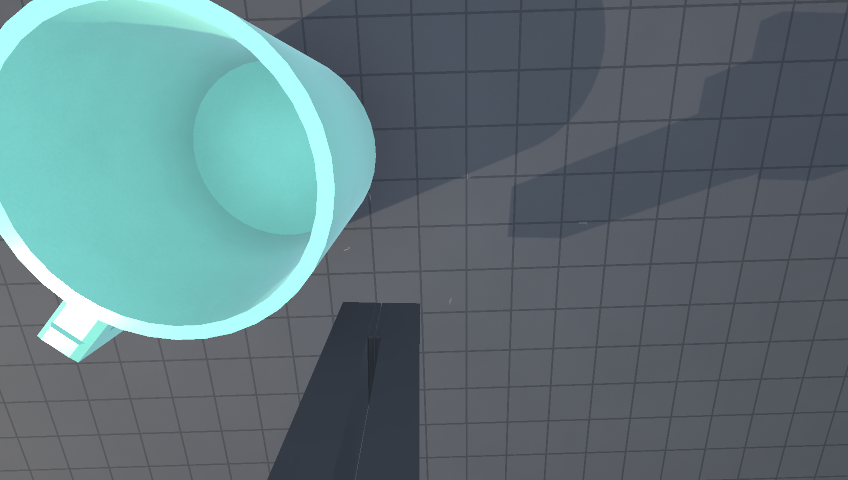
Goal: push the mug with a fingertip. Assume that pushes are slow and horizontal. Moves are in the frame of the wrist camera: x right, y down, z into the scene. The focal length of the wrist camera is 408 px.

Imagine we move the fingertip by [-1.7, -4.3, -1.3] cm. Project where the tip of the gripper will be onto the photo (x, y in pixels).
[309, 179]

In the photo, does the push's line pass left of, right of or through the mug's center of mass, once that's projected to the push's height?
Right of it

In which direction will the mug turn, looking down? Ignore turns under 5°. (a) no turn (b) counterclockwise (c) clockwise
b

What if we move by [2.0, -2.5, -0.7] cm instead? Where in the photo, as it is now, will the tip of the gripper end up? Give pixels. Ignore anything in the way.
[452, 248]
